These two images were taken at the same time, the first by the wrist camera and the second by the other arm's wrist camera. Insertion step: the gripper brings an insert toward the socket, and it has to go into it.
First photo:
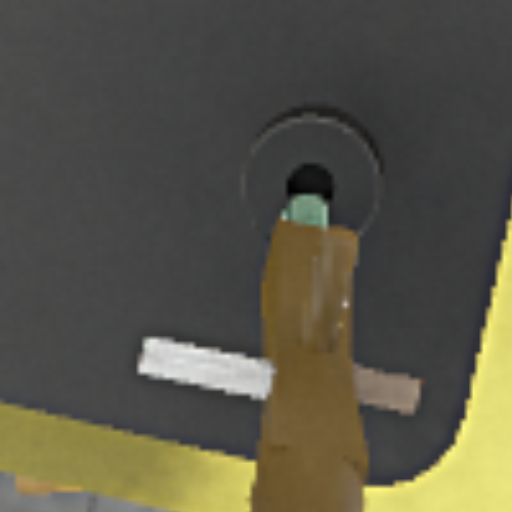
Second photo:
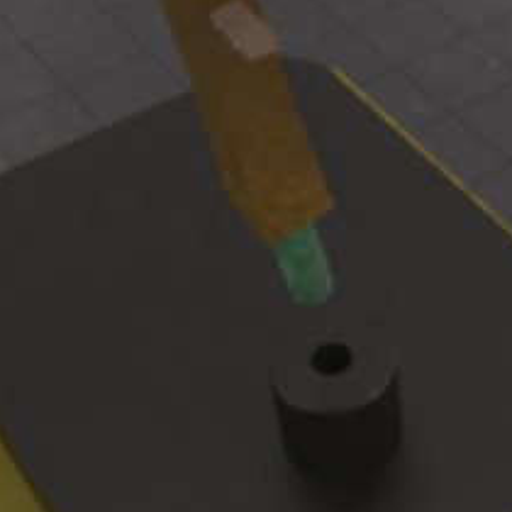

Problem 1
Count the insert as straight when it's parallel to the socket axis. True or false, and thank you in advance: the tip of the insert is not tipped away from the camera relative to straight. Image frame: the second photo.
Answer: False
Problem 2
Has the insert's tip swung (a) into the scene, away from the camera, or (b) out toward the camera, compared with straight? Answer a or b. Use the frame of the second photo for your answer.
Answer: a
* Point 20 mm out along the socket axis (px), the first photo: (302, 217)
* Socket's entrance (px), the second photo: (331, 358)
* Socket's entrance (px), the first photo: (310, 186)
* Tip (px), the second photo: (312, 287)
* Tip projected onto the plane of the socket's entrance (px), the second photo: (324, 365)
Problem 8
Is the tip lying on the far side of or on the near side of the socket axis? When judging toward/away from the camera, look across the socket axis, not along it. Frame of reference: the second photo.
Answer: Near side
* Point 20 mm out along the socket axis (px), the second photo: (309, 202)
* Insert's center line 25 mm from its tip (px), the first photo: (307, 323)
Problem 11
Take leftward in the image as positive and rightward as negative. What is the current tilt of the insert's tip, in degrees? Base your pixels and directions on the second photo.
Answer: -7°
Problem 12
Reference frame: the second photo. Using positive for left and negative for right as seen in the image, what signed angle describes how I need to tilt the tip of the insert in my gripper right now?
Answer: 7°
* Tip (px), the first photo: (307, 215)
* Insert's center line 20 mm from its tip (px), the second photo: (258, 136)
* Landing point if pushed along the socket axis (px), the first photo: (311, 199)
